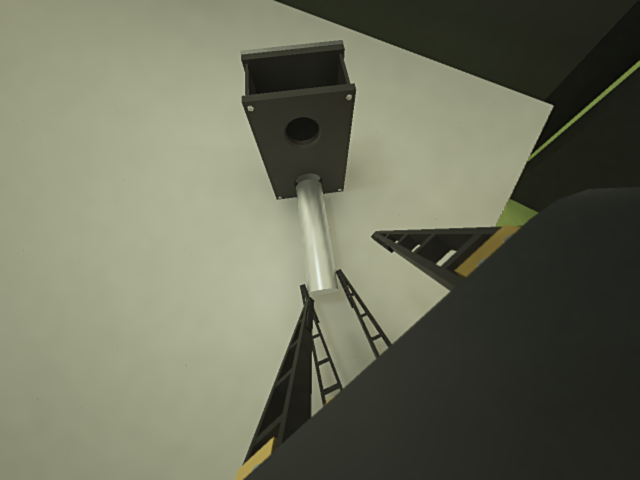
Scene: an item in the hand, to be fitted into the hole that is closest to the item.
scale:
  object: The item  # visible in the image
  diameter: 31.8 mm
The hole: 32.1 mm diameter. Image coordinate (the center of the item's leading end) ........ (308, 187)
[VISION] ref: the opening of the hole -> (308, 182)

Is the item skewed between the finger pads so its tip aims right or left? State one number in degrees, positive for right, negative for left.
15

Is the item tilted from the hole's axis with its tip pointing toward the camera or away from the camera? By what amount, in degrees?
0°

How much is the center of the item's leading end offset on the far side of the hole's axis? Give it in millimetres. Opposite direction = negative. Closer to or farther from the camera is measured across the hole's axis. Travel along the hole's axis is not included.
0.0
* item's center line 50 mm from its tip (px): (313, 223)
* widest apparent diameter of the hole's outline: 26 px
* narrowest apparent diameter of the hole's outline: 15 px
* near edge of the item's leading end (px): (307, 179)
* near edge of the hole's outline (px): (307, 174)
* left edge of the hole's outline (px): (295, 184)
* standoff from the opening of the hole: 6.6 mm
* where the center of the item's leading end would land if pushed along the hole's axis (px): (308, 182)
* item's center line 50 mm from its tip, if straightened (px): (313, 223)
